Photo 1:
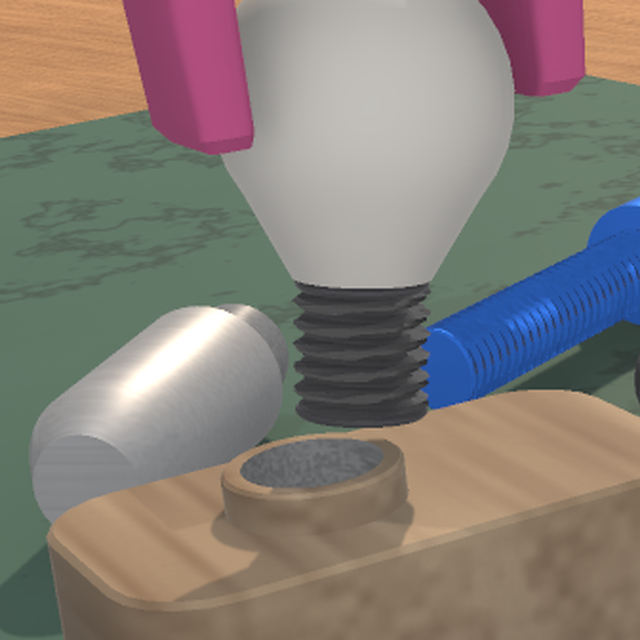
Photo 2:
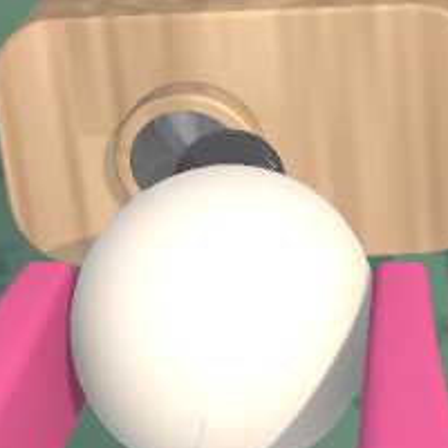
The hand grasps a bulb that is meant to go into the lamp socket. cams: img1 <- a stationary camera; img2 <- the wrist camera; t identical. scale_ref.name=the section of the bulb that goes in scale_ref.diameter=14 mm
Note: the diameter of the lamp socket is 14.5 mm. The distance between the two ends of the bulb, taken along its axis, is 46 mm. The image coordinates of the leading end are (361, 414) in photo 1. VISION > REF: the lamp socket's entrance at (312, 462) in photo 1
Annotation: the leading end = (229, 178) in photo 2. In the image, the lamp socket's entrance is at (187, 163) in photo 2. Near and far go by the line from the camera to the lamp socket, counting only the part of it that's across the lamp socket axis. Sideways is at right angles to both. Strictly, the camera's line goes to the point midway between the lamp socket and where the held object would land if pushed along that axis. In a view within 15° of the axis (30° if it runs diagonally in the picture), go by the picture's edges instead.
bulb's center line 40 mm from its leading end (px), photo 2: (225, 365)
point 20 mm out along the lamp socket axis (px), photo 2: (154, 248)
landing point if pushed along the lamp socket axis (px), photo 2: (234, 163)
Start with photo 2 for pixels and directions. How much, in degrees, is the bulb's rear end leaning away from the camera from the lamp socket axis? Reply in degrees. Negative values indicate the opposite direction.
-5.7
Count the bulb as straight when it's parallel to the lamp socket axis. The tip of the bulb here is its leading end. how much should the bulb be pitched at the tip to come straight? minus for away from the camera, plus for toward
+5.7°
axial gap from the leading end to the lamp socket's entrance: 3.8 mm
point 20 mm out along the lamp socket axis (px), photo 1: (287, 271)
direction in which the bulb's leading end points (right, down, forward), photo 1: [-0.03, 0.97, 0.23]
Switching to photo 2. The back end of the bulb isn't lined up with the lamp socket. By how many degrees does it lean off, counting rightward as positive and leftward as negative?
+6.8°
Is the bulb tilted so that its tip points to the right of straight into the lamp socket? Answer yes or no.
no
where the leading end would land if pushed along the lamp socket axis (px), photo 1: (365, 449)
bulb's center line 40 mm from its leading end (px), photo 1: (363, 12)
